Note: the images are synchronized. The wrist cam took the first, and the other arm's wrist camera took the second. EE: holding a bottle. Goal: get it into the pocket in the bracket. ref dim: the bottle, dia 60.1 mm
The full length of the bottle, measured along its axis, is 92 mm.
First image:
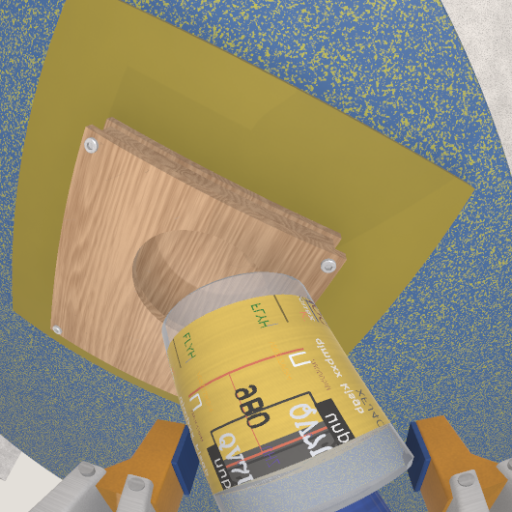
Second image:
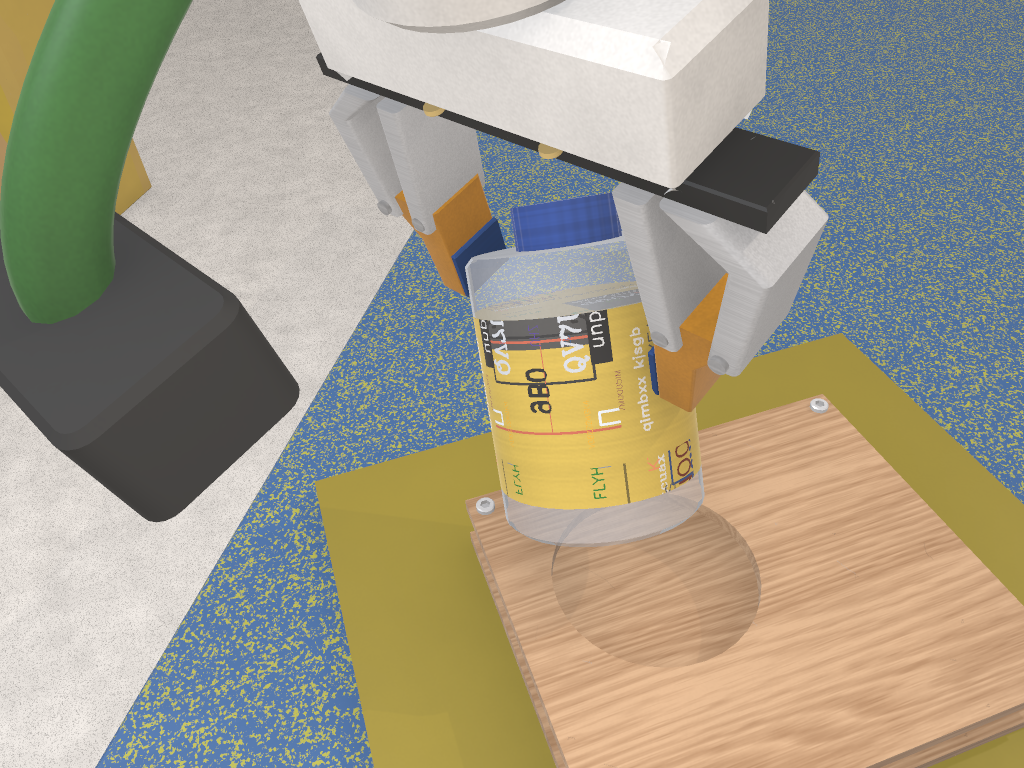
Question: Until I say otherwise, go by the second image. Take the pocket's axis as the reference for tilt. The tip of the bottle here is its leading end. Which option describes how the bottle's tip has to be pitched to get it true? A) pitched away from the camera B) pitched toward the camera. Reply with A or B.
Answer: A

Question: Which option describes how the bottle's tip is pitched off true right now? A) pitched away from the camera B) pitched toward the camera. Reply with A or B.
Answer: B

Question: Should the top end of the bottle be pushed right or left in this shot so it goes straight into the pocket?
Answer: Right.

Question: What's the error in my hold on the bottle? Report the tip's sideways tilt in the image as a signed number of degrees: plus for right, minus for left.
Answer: 11°

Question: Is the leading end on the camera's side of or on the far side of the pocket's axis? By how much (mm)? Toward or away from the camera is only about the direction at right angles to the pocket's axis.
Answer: far side, 11 mm

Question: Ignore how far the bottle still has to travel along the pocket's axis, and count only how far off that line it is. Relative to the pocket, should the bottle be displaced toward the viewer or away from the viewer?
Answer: Toward the viewer

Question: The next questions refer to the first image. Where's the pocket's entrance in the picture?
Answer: [197, 291]

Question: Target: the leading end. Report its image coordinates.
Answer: [236, 317]

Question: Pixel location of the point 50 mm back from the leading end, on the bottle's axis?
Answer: [287, 431]

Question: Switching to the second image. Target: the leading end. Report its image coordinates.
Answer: [604, 506]

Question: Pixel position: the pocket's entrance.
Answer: [654, 571]

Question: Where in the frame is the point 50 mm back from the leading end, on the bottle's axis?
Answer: [582, 346]

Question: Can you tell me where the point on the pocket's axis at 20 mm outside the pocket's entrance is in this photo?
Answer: [659, 531]

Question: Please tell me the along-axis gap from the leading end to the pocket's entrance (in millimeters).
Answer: 15 mm

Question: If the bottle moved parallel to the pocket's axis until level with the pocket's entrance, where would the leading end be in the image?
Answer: [602, 537]

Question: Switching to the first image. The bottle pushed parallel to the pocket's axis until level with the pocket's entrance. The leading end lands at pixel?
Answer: [241, 293]
